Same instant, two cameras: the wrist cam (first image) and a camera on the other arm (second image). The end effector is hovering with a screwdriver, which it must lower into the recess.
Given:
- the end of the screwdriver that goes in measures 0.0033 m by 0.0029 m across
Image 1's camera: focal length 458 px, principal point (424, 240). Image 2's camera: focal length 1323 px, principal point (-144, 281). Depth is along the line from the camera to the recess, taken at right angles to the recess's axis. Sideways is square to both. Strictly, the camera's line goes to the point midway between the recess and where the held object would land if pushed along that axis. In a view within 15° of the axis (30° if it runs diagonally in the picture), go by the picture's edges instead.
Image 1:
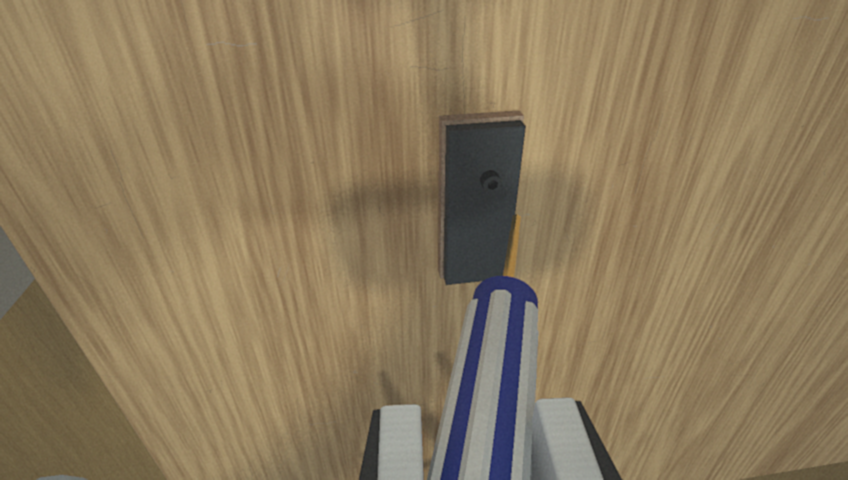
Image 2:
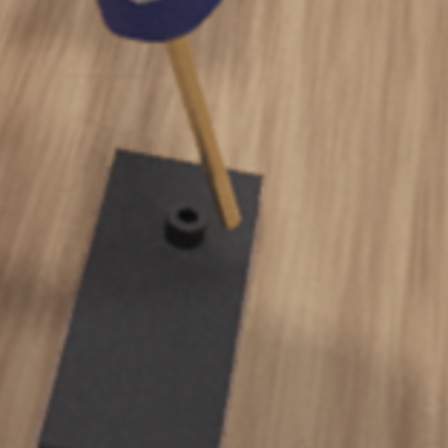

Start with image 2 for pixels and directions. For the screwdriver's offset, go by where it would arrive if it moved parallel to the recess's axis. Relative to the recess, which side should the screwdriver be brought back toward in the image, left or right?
Left
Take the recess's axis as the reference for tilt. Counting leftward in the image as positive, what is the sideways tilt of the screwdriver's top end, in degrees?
21.9°
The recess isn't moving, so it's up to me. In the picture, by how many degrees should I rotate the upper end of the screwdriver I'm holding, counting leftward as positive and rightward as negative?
-21.9°
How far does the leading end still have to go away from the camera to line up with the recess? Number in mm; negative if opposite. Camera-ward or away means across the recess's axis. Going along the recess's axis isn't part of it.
8.5
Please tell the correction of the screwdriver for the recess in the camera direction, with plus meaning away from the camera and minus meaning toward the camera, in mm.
+8.5 mm
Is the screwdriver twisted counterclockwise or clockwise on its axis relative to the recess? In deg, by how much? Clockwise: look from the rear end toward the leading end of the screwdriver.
Can't tell exactly from this view: somewhere between 12.0° clockwise and 17.0° counterclockwise. I'd look again from closer, or from another side.
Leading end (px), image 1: (516, 217)
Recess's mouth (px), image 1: (492, 185)
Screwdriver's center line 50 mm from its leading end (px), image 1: (503, 314)
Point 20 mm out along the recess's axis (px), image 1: (509, 214)
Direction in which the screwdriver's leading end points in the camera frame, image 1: [0.23, -0.56, 0.80]
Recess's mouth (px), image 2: (187, 215)
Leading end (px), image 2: (230, 222)
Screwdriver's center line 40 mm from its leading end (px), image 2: (171, 26)
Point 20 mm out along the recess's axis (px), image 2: (206, 131)
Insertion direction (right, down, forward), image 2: [0.04, 0.64, 0.76]
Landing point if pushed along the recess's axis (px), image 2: (220, 259)
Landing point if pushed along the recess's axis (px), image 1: (508, 204)
